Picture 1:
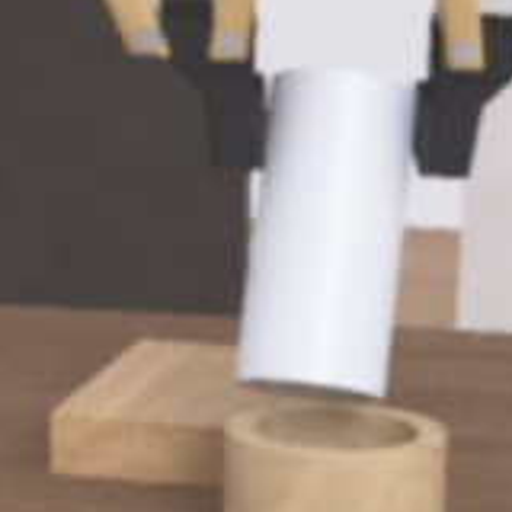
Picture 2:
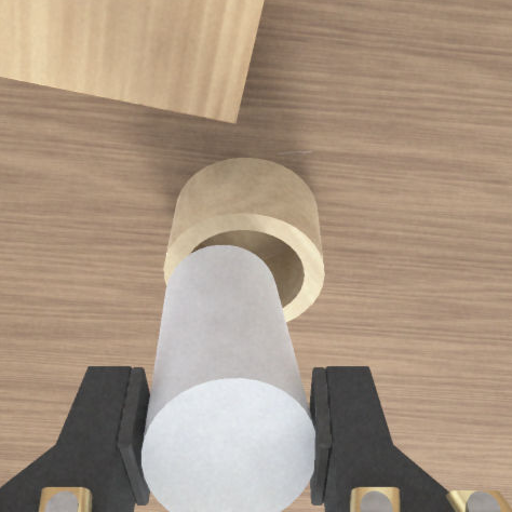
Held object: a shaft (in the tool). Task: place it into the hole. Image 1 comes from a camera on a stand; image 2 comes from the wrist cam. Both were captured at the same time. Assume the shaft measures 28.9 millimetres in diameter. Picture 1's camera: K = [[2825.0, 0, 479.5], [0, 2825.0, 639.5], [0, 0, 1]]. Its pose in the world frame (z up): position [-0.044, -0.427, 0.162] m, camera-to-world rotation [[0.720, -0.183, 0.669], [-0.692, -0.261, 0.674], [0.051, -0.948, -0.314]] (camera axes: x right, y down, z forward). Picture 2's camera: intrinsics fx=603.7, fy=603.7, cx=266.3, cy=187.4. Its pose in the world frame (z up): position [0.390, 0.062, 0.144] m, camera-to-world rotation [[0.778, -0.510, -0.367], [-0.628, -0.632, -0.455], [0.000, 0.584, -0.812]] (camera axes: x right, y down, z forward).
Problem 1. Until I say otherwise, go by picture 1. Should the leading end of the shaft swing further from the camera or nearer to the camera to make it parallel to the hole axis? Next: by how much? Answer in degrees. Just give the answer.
21° further
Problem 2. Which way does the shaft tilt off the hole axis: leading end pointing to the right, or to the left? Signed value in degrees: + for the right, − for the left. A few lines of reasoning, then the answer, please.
Leading end at (309, 391)
50 mm back along its center line: (339, 139)
If it were straight, that would be at (317, 133)
The difference has a component of 21.4 px to the right
At about 5.21 px/mm, that's 21.4 / 5.21 = 4.1 mm
Its back end leans asin(4.1 / 50) = 5° that way, so its leading end points to the left
=> -5
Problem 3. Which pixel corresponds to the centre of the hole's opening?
(336, 429)
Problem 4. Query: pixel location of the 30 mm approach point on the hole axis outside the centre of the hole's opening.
(342, 278)
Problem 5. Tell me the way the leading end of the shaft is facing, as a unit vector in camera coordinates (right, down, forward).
[-0.11, 0.99, -0.05]
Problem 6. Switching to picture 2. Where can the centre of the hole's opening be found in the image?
(244, 276)
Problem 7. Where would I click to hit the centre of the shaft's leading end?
(221, 297)
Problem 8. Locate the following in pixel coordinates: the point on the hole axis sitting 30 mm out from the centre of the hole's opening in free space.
(240, 368)
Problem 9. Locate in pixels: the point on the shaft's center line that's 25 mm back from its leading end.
(224, 346)
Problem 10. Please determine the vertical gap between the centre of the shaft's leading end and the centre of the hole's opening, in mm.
7.5
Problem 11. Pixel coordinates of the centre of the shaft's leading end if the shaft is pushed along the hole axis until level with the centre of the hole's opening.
(223, 276)
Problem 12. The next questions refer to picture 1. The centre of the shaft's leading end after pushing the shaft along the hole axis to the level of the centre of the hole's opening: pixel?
(308, 428)
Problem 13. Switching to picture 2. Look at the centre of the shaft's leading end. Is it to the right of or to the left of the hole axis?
left
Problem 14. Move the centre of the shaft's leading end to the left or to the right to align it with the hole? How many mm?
5.6 mm right
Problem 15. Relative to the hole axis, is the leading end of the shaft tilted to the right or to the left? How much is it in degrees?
4° left
